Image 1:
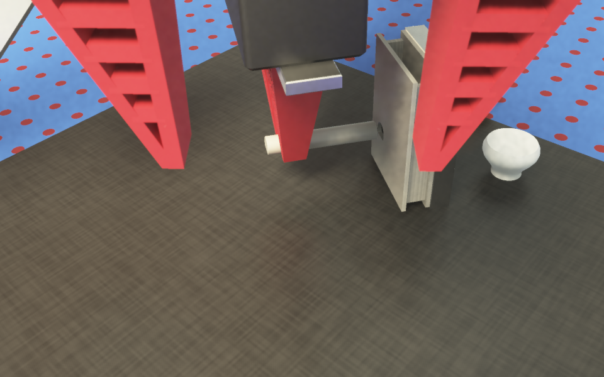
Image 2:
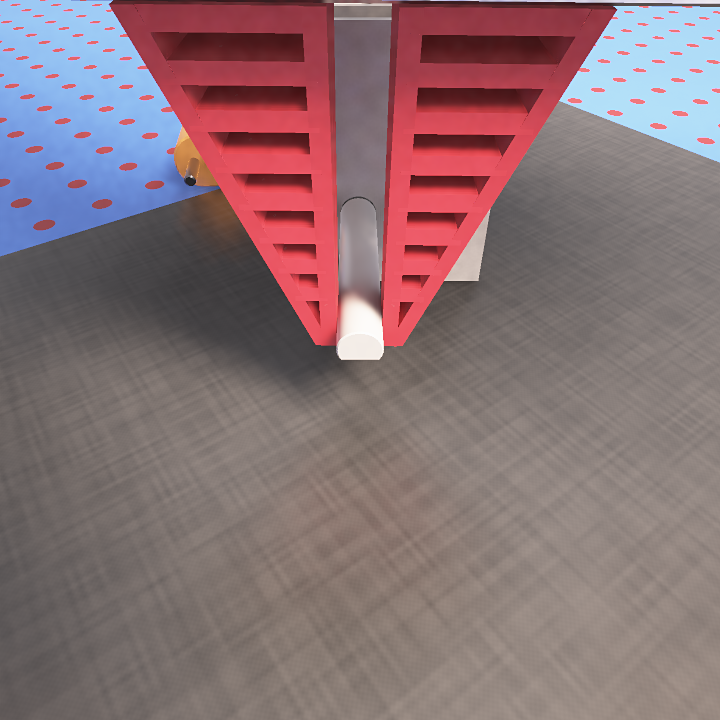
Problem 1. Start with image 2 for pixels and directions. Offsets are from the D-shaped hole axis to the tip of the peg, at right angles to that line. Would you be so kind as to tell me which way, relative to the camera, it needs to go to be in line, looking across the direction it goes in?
Away from the camera
